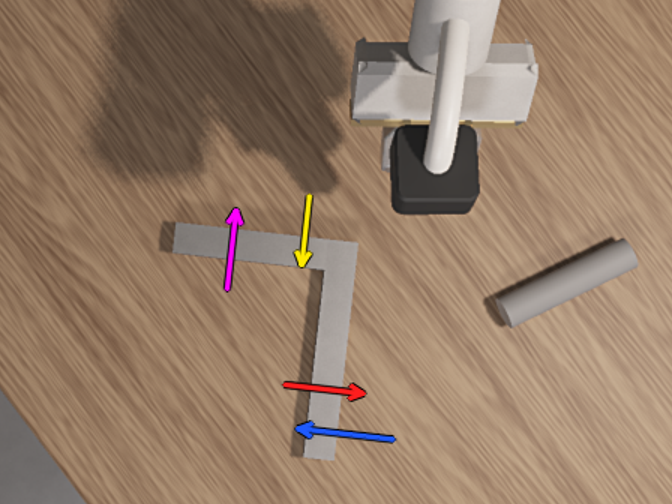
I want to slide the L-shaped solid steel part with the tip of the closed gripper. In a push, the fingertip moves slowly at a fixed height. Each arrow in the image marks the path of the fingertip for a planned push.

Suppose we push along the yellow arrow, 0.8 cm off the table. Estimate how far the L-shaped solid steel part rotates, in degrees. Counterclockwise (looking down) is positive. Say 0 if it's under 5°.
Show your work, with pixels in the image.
The push goes from (309, 196) to (301, 264).
In the image, it goes mostly down.
The center of mass is at (297, 307).
The push's line passes through the center of mass.
Pushing down, through the center of mass, slides it with almost no turn.
Answer: 0
